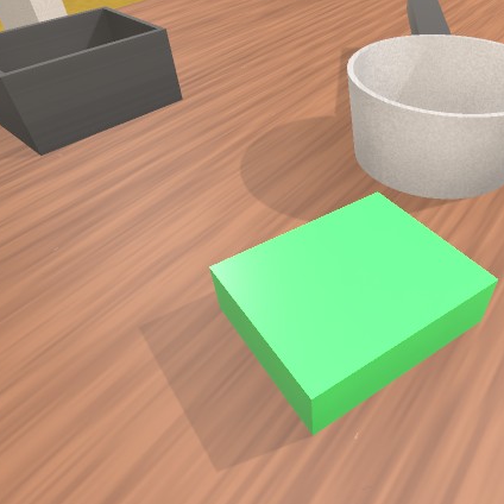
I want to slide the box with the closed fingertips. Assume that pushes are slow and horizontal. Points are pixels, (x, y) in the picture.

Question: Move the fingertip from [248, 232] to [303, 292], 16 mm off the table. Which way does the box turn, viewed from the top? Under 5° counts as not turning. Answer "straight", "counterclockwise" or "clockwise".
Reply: counterclockwise
